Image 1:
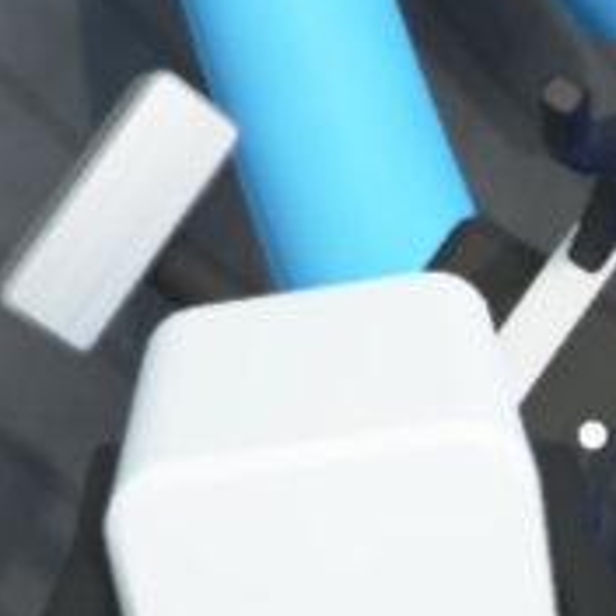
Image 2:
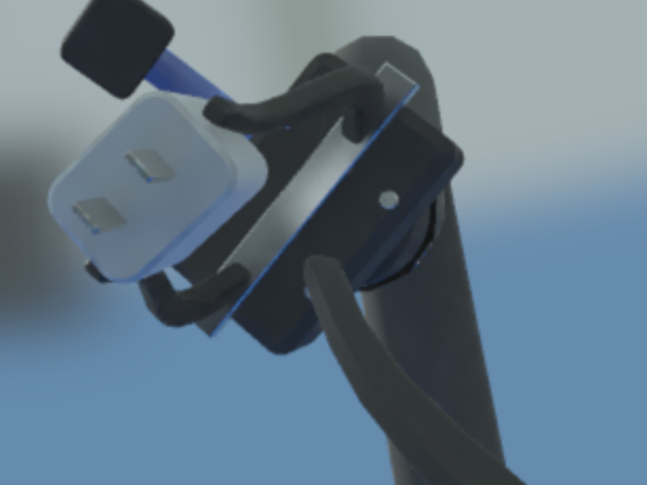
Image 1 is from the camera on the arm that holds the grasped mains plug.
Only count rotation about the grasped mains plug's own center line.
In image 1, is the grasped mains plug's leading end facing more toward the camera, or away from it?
away
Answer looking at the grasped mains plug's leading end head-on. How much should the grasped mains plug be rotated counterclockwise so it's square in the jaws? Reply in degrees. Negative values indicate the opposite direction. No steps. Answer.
9
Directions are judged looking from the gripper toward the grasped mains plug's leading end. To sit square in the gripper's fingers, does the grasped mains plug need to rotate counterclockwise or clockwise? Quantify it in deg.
clockwise, 9°
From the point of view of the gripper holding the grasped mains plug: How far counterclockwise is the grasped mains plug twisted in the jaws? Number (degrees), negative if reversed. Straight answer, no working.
9
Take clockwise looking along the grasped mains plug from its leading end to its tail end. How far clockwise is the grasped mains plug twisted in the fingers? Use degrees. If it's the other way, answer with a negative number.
9
